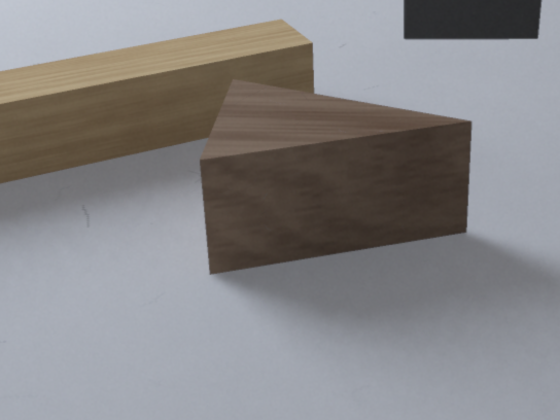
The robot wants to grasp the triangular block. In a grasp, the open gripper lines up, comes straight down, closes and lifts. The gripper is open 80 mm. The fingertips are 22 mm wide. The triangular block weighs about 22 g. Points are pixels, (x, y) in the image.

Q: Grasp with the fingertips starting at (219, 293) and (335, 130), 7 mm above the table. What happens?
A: It's held firmly, and lifts cleanly.
